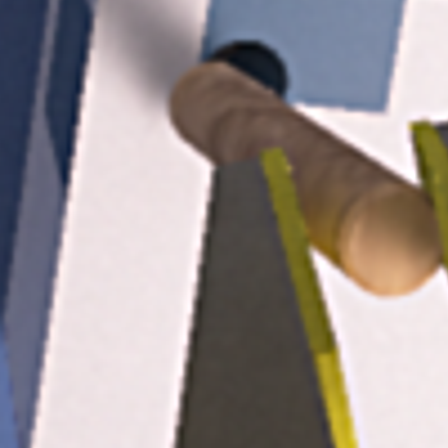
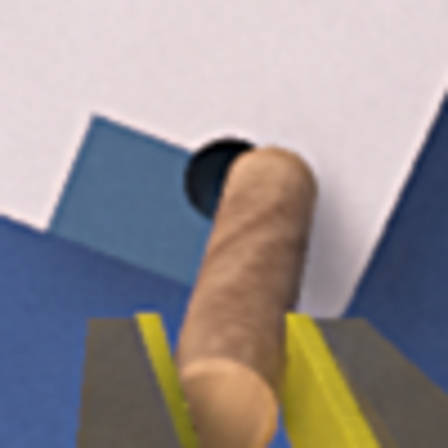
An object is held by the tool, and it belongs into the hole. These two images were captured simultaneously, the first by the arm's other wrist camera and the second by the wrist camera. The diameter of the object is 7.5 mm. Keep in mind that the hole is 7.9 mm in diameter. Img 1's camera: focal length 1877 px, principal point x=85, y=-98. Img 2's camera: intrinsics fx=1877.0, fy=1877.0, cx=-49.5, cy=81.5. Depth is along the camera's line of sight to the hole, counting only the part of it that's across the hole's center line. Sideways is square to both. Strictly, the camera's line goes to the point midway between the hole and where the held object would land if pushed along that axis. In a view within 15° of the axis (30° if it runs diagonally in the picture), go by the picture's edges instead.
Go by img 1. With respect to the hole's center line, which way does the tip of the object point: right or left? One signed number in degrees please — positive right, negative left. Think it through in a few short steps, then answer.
Tip at x=208, y=104
30 mm back along its center line: x=331, y=194
If it were straight, that would be at x=275, y=228
The difference has a component of 65.5 px right
At about 14.32 px/mm, that's 65.5 / 14.32 = 4.6 mm
Its rear end leans asin(4.6 / 30) = 9° that way, so its tip points left
Answer: -9
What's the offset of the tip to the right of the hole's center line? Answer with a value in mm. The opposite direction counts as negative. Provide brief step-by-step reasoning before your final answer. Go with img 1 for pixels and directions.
Tip at x=208, y=104, hole at x=243, y=83
Gap along the axis ≈ 2.3 mm
Pushed straight in, it lands at x=204, y=97
Its miss has a component of 40.5 px left
Scale that way ≈ 11.55 px/mm
Offset = 40.5 / 11.55 = 3.5 mm
Answer: -3.5
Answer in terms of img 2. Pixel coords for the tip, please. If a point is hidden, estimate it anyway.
x=273, y=186
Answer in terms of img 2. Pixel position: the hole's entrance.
x=229, y=181
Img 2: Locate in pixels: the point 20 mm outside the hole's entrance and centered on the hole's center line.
x=241, y=263
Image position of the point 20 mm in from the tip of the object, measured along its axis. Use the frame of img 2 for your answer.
x=250, y=279
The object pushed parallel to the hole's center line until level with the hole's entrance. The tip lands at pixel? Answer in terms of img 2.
x=271, y=177
